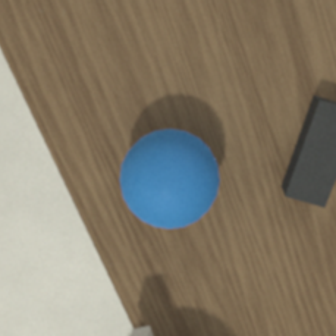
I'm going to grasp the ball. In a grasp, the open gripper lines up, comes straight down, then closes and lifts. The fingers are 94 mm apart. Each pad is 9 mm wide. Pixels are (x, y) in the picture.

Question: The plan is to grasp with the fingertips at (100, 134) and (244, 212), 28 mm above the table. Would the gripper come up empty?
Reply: No
